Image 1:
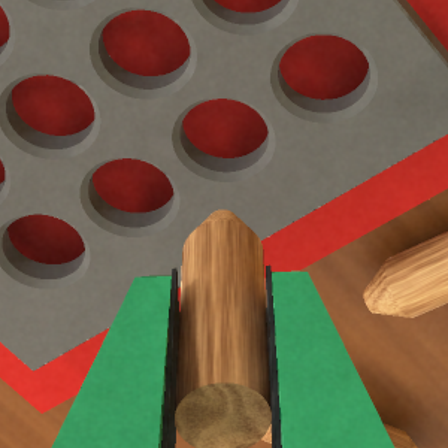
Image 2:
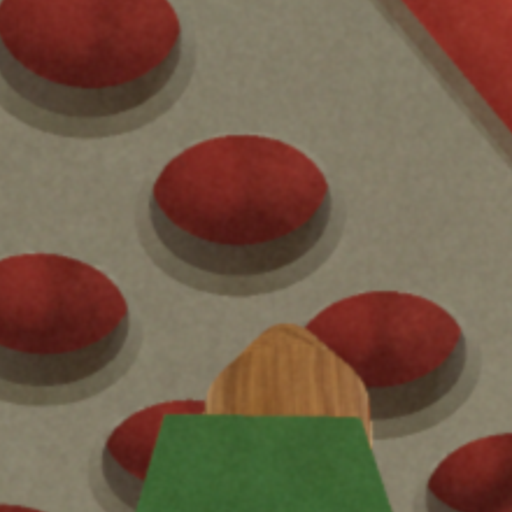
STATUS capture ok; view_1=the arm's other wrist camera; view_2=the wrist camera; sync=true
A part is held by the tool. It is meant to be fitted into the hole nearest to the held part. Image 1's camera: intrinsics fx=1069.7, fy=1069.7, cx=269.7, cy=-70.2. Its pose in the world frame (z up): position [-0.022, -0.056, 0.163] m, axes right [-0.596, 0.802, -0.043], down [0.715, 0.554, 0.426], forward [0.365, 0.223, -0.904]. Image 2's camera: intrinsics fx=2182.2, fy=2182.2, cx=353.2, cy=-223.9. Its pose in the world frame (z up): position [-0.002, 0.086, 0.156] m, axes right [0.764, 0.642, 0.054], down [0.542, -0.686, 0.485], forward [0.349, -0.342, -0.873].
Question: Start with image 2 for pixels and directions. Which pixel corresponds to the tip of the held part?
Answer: (285, 347)
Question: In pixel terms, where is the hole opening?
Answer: (240, 216)
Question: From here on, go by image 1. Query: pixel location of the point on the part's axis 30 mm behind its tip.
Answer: (223, 378)
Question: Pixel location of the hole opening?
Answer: (223, 140)
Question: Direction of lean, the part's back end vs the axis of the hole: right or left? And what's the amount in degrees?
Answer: right, 5°
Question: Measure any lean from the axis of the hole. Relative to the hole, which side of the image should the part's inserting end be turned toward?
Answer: Right
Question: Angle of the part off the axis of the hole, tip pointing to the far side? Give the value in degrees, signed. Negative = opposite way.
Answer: 2
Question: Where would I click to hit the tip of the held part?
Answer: (222, 221)
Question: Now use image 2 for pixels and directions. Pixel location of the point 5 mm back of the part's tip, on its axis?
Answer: (286, 392)
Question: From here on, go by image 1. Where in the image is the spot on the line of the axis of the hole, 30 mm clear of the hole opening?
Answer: (205, 271)
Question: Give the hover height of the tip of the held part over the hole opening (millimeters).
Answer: 15.9 mm
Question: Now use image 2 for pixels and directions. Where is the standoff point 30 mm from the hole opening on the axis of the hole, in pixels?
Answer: (244, 507)
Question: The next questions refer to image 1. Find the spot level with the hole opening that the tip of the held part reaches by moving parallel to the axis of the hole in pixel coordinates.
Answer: (230, 156)
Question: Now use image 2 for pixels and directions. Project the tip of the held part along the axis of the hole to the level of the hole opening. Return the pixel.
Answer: (280, 205)
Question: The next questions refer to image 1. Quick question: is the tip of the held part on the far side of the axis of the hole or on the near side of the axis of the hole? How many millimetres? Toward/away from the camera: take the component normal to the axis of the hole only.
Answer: far side, 3.0 mm
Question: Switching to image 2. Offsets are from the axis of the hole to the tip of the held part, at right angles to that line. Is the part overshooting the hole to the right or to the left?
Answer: right
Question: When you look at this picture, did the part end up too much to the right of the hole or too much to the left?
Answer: right
